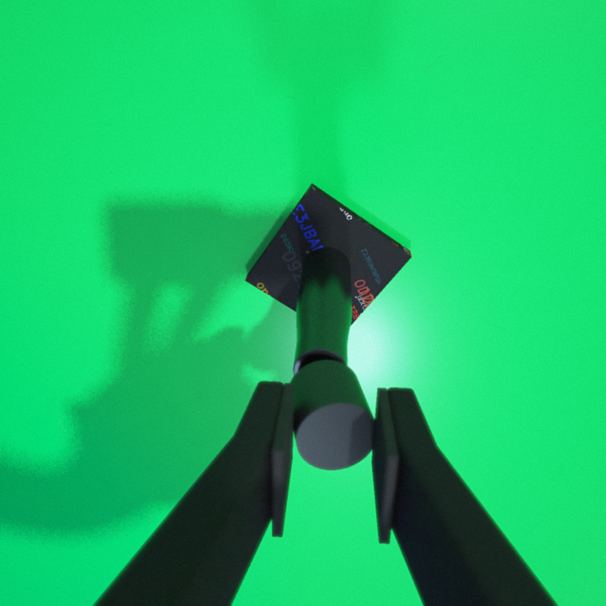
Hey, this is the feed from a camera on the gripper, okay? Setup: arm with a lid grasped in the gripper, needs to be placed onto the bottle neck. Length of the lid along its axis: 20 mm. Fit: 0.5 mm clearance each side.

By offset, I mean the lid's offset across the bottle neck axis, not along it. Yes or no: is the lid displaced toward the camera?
Yes
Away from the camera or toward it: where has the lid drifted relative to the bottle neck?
Toward it
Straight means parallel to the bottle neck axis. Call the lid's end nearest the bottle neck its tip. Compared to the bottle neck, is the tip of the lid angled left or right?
Left.
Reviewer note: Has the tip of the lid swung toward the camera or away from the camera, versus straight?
The tip has swung 6° away from the camera.
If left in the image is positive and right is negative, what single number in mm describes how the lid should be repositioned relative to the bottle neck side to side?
+1.2 mm
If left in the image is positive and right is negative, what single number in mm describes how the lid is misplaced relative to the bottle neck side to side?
-1.2 mm
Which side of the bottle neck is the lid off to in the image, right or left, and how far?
Right, 1.2 mm
